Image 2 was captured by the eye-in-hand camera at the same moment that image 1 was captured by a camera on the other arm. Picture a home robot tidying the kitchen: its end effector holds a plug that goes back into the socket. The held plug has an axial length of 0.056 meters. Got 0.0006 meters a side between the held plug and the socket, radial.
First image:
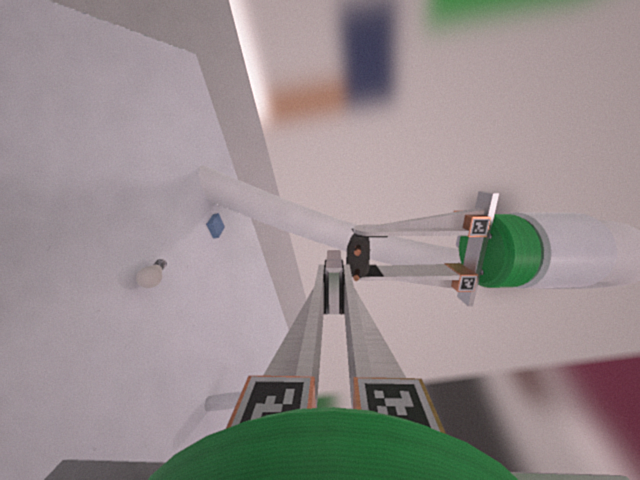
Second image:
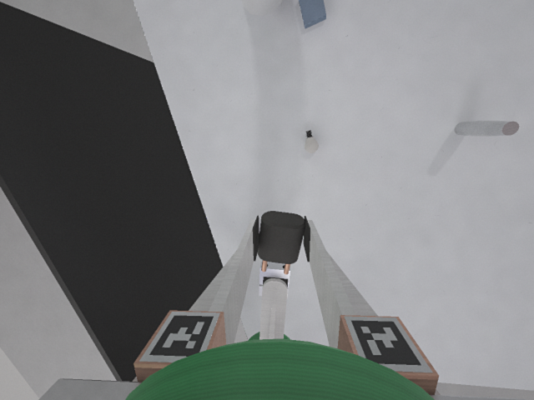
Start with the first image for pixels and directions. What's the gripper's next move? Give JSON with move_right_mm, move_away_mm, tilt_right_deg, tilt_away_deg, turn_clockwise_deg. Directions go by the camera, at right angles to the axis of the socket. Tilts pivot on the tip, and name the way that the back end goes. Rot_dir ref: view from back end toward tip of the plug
{"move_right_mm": -16.0, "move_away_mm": -2.4, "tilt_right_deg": -7, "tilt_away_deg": -5, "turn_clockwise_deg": 2}
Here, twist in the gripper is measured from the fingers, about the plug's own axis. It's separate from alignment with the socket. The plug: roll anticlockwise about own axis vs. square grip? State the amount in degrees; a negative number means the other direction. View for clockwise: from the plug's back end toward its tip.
-1
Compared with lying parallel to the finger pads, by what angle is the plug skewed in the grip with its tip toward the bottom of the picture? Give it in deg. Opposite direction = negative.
-8
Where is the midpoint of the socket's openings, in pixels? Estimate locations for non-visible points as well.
x=333, y=269
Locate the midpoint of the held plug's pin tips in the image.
x=356, y=265
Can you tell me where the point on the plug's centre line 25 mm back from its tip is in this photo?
x=358, y=257
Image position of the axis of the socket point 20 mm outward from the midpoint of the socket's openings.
x=333, y=259
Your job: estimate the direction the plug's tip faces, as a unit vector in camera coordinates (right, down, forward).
[-0.16, 0.16, -0.97]
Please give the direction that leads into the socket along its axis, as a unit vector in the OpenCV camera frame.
[-0.03, 0.23, -0.97]
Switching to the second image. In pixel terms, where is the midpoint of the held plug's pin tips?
x=274, y=271
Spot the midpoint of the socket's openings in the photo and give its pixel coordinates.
x=275, y=266
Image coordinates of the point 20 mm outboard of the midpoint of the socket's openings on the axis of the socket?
x=276, y=248
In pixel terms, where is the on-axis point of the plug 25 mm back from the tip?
x=278, y=249
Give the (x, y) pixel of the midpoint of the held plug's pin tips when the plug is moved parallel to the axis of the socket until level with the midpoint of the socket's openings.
x=274, y=278
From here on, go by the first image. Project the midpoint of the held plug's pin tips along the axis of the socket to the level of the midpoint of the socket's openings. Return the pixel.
x=357, y=269
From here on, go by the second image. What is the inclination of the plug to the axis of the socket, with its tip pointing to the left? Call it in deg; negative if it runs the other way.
4
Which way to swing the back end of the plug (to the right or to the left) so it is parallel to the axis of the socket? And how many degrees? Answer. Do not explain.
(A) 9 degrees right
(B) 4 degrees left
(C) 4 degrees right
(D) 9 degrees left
B
